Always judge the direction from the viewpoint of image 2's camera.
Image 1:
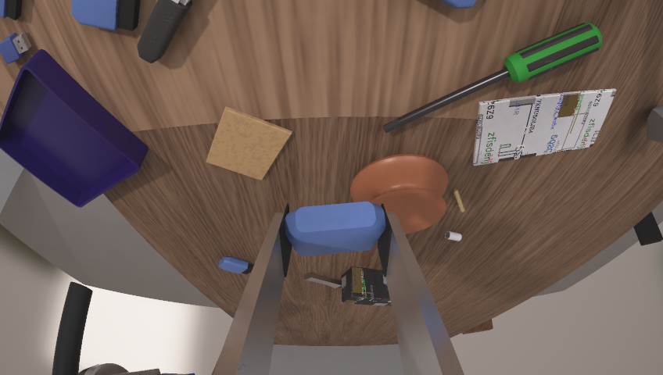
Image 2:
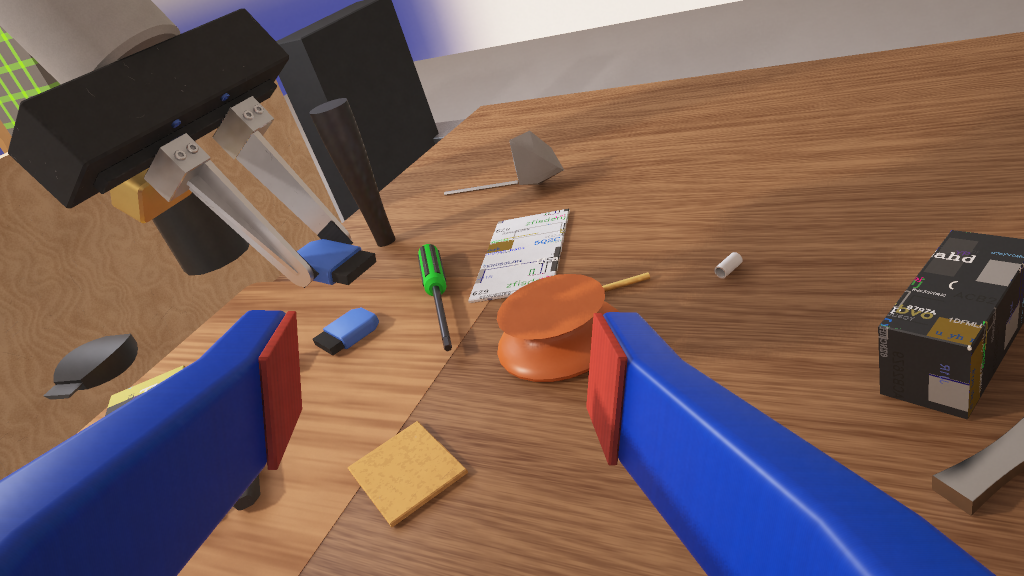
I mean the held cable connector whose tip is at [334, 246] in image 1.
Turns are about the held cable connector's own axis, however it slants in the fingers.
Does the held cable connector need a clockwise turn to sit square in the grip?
No

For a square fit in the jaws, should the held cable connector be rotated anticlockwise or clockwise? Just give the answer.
Anticlockwise
